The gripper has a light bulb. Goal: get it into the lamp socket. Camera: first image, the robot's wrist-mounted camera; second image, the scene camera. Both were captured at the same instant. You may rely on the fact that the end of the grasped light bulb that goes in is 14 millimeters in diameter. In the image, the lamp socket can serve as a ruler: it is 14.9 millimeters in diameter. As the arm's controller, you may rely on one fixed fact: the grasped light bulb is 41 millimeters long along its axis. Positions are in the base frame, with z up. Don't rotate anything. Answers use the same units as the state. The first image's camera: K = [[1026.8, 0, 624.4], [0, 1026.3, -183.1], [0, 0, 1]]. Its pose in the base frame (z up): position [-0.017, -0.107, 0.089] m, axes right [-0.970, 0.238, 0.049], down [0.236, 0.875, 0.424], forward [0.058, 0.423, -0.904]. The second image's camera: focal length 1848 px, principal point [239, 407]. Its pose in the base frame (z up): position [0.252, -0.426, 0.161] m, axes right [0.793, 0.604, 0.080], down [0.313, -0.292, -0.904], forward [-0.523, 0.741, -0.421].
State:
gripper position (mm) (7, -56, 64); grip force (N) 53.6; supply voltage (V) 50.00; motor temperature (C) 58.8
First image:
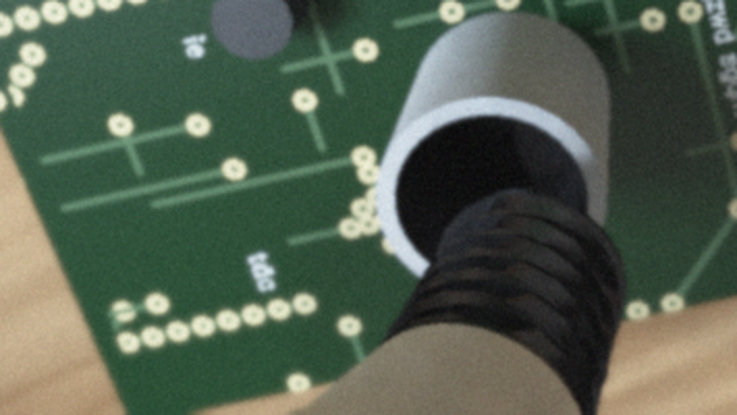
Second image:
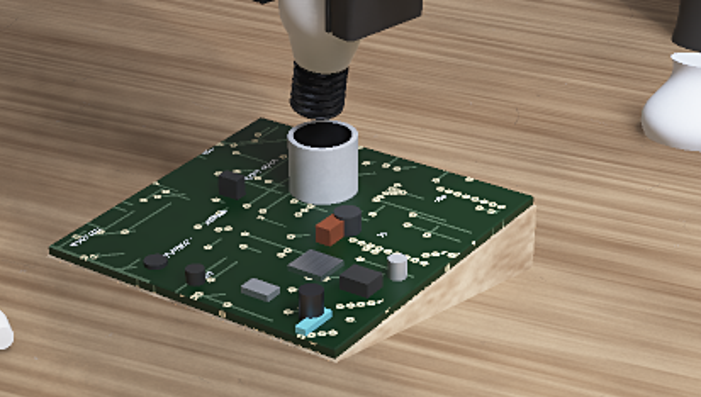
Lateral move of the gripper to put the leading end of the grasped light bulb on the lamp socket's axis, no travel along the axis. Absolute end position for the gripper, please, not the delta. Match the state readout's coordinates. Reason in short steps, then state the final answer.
Now at (7, -56, 64)
Move by (3, -2, 0)
x: 7 + 3 = 10
y: -56 - 2 = -58
z: 64 + 0 = 64
Answer: (10, -58, 64)

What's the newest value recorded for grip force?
53.6 N
